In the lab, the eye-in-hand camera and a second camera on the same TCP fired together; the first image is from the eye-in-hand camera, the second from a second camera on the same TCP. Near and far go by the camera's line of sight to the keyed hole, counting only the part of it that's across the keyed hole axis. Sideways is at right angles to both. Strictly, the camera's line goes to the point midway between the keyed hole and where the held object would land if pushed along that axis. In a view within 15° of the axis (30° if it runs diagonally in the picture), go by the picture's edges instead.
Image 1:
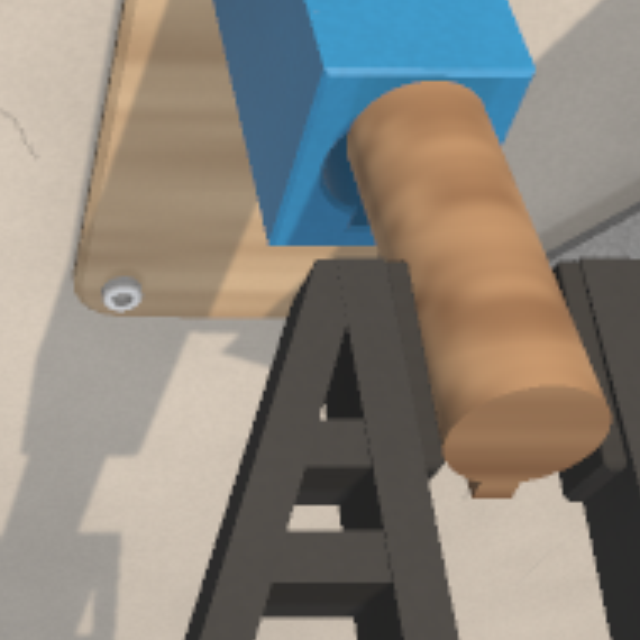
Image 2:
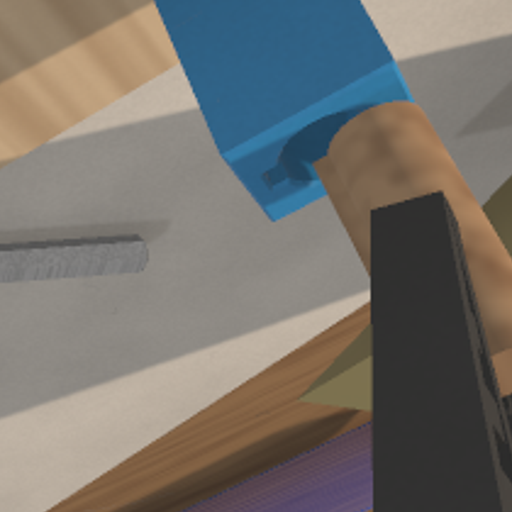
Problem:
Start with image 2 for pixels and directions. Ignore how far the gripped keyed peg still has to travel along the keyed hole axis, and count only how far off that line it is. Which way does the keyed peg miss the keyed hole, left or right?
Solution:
right

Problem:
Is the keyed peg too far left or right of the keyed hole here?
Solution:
right

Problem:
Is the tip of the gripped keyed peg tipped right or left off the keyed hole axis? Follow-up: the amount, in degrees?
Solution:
0.7° left

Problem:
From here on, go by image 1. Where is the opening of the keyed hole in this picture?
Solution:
[395, 166]

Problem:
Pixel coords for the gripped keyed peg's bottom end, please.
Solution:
[415, 133]

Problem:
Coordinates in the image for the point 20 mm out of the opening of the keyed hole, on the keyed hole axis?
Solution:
[459, 373]

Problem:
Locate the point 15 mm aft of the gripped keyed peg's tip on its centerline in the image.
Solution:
[470, 285]

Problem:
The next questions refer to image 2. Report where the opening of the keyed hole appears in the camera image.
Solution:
[330, 149]

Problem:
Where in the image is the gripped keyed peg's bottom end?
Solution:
[376, 136]

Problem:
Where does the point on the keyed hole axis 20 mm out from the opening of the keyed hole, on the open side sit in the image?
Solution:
[411, 311]

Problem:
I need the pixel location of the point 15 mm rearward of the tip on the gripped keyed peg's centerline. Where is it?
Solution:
[442, 256]

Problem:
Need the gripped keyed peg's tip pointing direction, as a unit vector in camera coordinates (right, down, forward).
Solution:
[-0.21, -0.81, 0.54]

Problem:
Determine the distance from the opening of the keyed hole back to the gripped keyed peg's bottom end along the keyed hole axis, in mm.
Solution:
1.2

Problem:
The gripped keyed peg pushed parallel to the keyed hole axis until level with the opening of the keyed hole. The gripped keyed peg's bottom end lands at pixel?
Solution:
[371, 127]

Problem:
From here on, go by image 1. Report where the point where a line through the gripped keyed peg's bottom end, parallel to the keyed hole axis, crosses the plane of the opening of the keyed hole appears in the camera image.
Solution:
[411, 121]
